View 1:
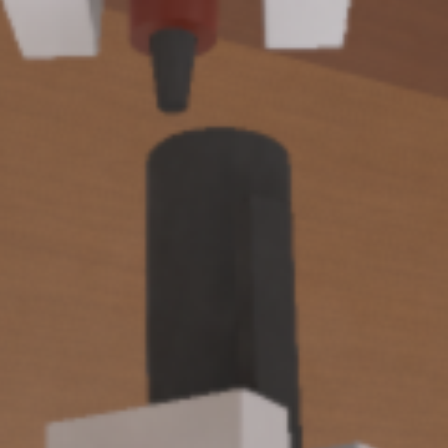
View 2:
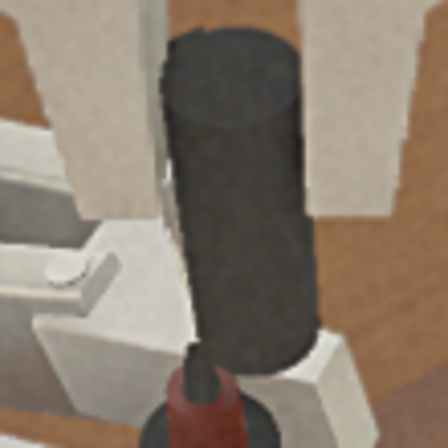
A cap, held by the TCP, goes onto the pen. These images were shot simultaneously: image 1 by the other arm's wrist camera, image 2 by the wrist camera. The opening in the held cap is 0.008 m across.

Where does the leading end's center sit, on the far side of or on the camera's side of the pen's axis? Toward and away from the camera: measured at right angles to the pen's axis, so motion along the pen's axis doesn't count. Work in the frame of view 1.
Far side

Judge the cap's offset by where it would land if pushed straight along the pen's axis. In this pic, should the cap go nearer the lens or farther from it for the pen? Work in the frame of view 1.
Nearer

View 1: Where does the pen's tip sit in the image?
x=172, y=107

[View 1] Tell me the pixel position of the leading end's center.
x=218, y=157

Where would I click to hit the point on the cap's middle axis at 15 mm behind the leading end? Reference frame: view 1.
x=222, y=352

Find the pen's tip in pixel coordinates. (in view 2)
x=197, y=351

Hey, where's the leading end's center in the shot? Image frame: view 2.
x=258, y=329

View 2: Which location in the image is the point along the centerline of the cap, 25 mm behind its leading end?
x=235, y=117

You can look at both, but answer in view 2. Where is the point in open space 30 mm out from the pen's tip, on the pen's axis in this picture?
x=167, y=98

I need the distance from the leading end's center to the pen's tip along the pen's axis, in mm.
2.0 mm

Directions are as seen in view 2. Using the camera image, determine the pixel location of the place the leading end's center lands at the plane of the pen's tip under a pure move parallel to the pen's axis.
x=259, y=343

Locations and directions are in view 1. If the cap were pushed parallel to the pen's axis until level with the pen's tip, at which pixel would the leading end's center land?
x=217, y=132
